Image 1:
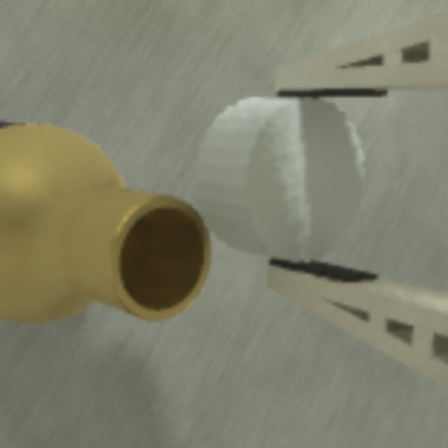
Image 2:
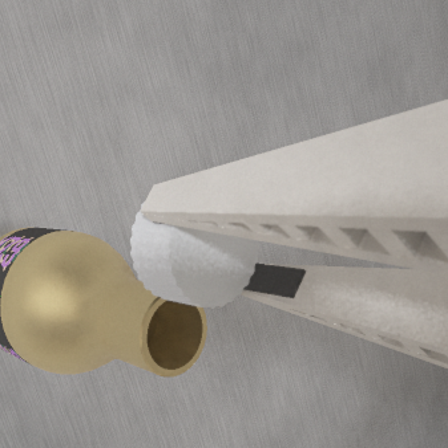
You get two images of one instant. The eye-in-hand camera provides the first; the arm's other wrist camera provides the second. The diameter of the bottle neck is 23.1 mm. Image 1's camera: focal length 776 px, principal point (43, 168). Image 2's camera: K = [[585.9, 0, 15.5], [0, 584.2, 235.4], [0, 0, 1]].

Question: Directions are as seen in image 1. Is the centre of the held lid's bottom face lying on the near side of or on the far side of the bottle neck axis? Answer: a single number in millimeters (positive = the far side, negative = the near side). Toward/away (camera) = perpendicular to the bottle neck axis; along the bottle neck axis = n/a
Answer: 15.6
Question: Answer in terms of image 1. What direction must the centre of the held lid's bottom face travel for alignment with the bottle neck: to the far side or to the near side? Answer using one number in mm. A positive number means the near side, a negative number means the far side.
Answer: 15.6
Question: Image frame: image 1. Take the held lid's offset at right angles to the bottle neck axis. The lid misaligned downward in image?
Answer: No
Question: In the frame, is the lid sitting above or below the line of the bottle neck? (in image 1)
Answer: Above
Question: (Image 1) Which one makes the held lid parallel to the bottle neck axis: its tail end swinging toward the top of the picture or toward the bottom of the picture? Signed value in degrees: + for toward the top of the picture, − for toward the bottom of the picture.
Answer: 0.2
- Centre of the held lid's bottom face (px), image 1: (254, 174)
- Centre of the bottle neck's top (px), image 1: (163, 258)
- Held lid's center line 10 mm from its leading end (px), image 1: (295, 178)
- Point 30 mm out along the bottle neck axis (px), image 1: (286, 293)
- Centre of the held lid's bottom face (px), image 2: (176, 242)
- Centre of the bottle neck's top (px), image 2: (175, 333)
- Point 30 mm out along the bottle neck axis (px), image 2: (275, 362)
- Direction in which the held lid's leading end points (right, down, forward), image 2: [-0.48, -0.05, 0.88]
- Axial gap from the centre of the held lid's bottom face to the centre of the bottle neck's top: 2.5 mm
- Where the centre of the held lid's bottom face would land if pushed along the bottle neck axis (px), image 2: (168, 241)
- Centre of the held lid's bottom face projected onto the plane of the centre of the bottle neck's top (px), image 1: (245, 173)
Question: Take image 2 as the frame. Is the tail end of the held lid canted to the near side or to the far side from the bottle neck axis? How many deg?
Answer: Far side, 0.5°
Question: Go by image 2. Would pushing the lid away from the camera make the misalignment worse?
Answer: No
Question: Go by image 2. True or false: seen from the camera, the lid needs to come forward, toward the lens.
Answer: False
